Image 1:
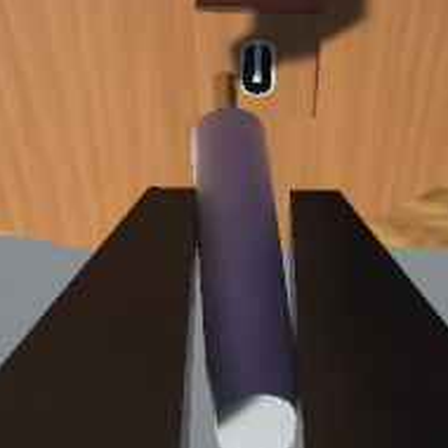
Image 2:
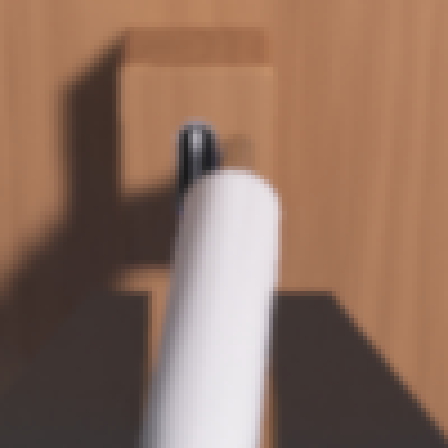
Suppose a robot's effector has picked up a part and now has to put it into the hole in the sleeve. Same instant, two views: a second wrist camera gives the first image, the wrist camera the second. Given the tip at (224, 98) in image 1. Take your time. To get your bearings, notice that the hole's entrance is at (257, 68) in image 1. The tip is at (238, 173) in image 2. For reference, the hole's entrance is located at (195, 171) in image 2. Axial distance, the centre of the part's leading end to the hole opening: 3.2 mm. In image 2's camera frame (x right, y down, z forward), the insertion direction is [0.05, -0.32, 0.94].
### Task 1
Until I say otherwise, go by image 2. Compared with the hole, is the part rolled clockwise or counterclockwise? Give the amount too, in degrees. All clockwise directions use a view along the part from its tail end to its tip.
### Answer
0 degrees

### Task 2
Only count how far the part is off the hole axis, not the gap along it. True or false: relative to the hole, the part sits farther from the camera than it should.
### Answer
False

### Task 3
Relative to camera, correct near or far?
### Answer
Far

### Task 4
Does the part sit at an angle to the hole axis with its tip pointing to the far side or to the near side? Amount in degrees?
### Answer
10 degrees to the near side

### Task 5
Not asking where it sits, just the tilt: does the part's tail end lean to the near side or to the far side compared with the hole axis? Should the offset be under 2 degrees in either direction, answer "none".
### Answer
far side

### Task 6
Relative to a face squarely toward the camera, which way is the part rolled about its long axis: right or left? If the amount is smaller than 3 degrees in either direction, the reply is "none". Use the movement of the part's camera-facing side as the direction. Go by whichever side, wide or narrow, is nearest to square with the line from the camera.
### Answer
left

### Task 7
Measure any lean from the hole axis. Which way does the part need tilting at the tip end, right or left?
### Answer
Left

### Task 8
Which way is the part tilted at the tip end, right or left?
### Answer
Right
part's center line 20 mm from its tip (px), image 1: (237, 236)
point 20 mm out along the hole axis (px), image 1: (255, 224)
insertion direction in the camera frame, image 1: [0.06, -0.73, 0.69]
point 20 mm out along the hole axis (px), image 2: (195, 279)
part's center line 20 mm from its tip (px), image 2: (217, 323)
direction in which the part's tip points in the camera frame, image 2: [0.14, -0.48, 0.86]
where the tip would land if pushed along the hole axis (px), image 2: (237, 158)
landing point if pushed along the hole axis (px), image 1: (225, 75)
